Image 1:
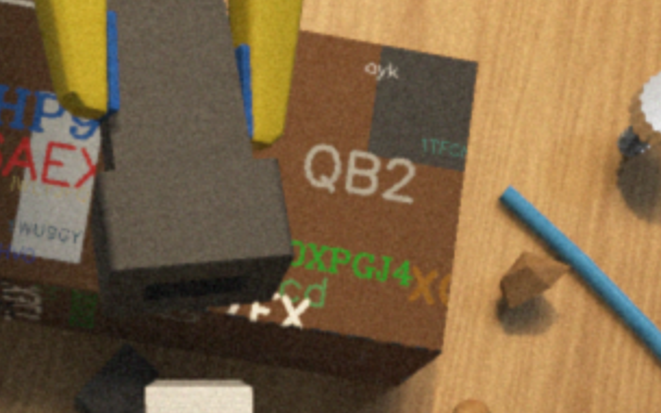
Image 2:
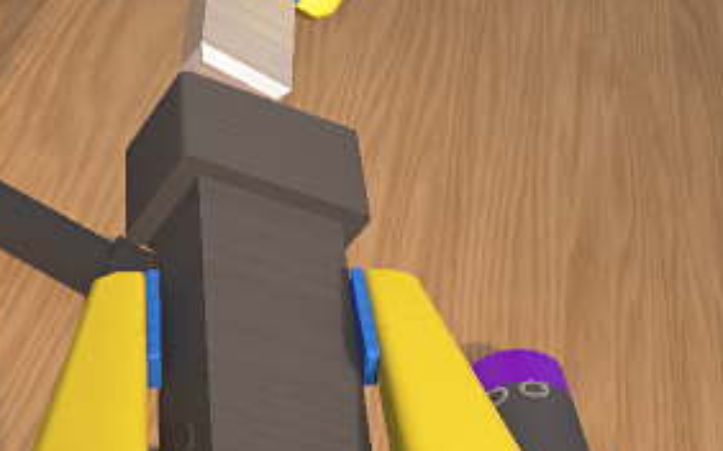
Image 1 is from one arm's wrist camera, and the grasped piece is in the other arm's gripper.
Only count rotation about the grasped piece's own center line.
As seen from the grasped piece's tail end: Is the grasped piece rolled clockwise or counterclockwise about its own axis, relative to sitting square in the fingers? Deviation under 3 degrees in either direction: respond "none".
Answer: Clockwise
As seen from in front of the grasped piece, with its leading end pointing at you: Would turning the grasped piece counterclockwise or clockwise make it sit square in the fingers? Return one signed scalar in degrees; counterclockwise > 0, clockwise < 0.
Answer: -27
